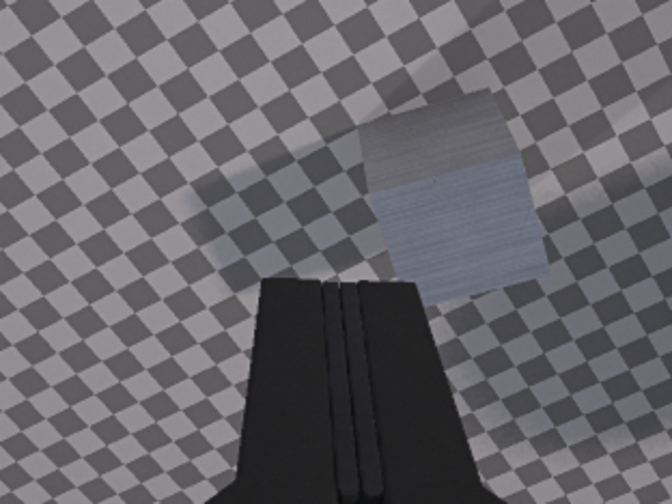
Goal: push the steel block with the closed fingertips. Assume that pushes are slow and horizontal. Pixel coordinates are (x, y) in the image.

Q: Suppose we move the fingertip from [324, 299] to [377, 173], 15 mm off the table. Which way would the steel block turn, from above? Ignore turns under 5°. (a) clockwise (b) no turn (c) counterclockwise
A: a

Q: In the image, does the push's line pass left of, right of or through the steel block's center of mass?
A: Left of it

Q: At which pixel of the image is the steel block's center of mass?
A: [449, 196]

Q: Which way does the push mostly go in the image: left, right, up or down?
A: up
